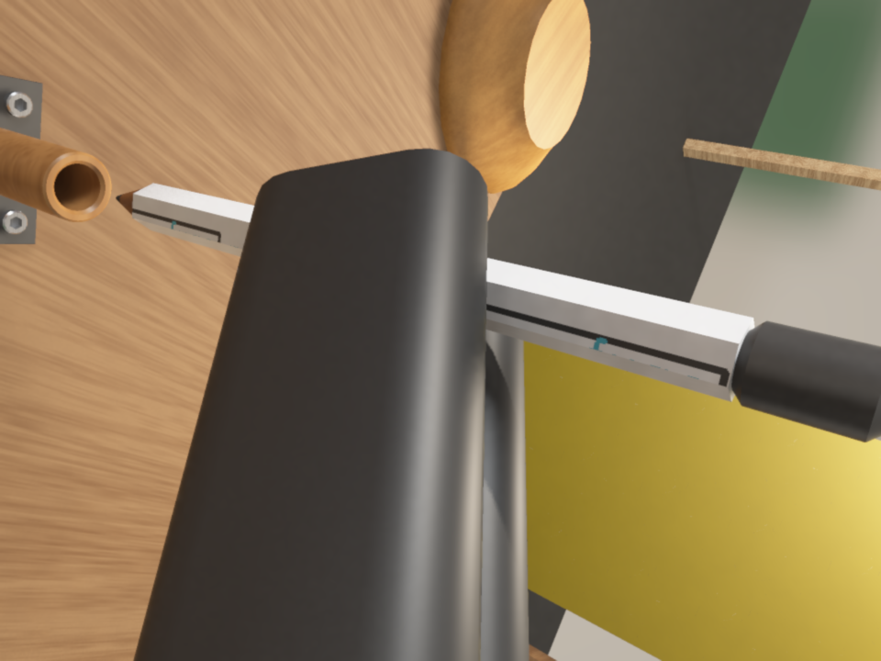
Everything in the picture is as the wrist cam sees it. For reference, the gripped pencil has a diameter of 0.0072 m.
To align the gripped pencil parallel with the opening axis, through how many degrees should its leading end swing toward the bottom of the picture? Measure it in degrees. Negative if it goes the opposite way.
-2

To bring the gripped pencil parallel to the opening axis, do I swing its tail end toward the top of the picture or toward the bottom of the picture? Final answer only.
Down

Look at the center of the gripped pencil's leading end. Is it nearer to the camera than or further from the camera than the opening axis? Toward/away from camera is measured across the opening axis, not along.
Nearer

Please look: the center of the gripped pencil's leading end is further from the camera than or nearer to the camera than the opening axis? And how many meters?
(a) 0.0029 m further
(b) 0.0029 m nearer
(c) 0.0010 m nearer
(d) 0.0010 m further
c

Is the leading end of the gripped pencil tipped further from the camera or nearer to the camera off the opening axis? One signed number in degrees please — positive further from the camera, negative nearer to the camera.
5

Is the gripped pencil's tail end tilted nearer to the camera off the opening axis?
Yes
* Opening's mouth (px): [79, 188]
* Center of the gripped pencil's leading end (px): [117, 198]
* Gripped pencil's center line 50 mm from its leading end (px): [337, 255]
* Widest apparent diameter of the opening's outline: 48 px
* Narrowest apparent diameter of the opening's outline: 46 px
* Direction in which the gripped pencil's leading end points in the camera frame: [-0.80, -0.25, 0.55]
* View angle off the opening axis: 32°
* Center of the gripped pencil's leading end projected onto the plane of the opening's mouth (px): [75, 183]
